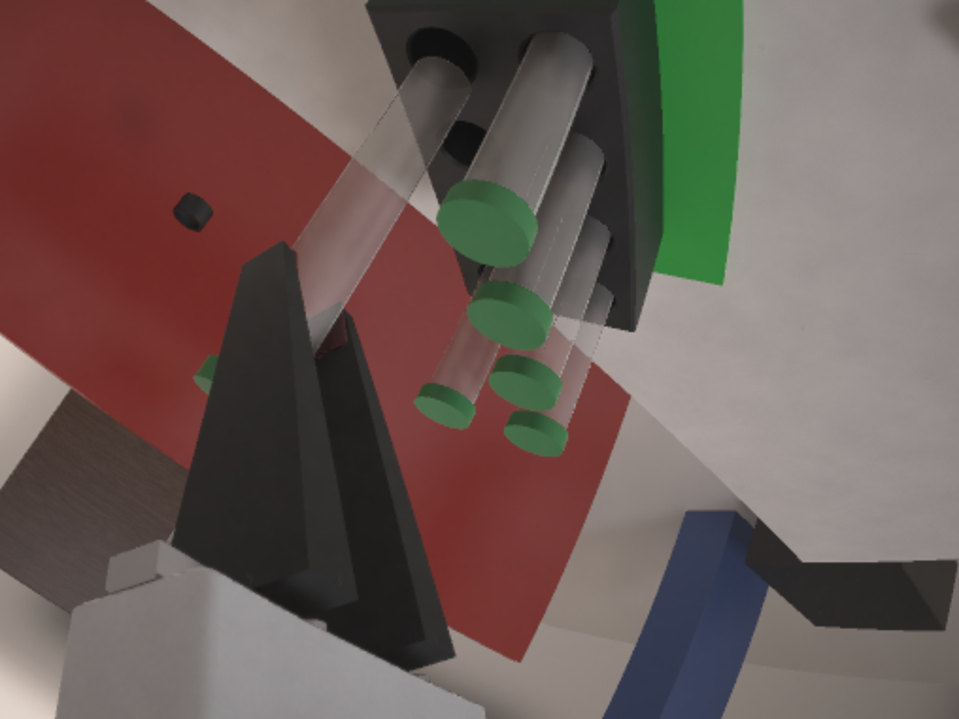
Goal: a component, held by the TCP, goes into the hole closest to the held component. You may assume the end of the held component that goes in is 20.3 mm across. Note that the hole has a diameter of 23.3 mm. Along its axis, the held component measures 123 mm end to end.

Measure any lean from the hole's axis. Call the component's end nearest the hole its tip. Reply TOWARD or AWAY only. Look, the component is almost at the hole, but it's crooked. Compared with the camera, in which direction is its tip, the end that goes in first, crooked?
TOWARD
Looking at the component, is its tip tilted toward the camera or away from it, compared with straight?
toward
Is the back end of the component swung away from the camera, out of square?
Yes
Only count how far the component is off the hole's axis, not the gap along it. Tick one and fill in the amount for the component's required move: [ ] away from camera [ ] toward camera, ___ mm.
Toward camera, 4 mm
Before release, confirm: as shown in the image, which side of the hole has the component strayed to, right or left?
Right
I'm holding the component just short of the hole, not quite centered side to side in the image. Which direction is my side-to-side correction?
Leftward.
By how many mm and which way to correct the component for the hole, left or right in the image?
4 mm left
